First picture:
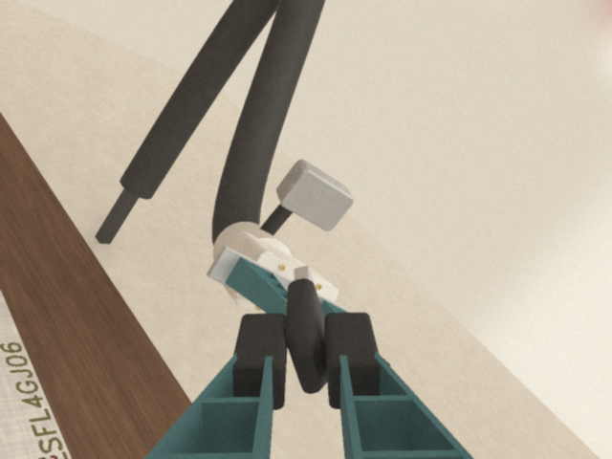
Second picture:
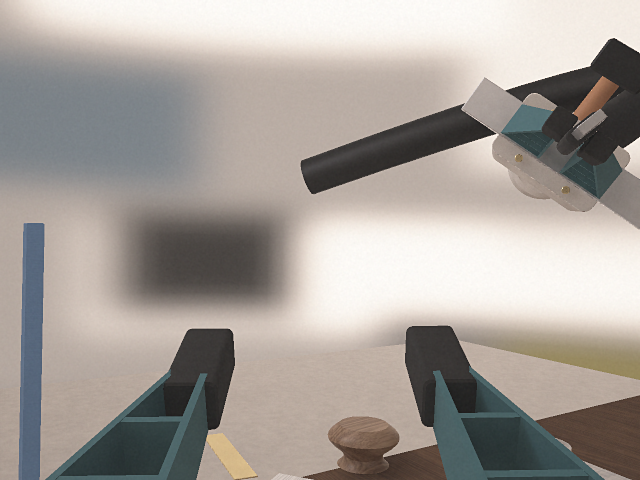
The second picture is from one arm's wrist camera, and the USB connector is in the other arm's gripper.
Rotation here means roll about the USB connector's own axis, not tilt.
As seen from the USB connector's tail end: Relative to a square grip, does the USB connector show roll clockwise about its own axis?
no

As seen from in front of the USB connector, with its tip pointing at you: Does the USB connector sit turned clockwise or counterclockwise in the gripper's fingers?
clockwise
